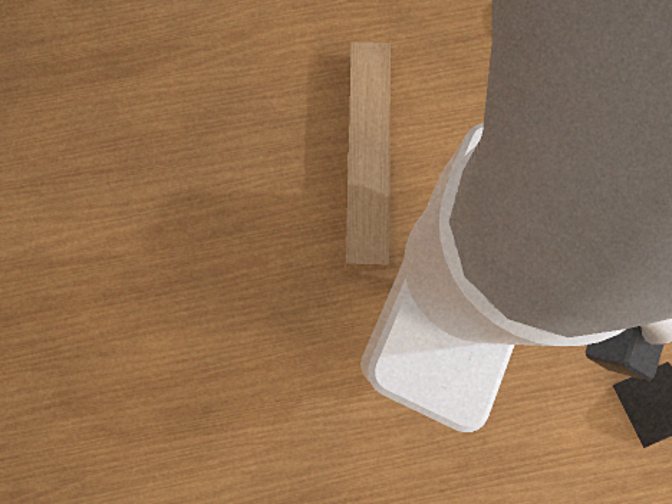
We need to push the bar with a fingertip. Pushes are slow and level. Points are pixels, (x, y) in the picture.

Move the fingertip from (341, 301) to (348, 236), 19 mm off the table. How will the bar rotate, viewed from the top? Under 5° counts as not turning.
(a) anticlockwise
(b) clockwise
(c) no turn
c
